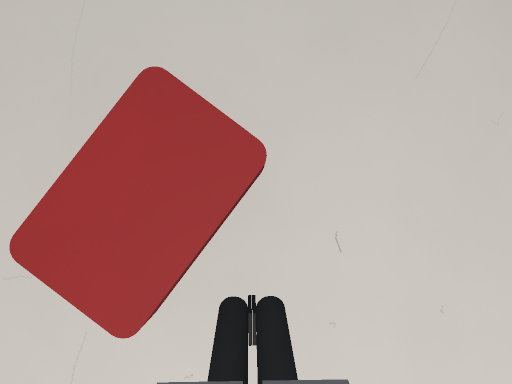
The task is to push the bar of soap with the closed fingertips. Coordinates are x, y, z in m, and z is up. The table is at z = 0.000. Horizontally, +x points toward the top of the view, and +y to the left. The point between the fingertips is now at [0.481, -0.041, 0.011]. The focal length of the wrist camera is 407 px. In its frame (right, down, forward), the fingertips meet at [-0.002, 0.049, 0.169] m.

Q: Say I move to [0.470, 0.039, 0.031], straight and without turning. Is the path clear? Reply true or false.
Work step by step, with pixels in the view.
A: Path of the gripper's tip: [252, 309] to [30, 356]
Height above the table: 0.011 m to 0.031 m
After 0.028 m, a finger hits the bar of soap at [150, 316].
Answer: false
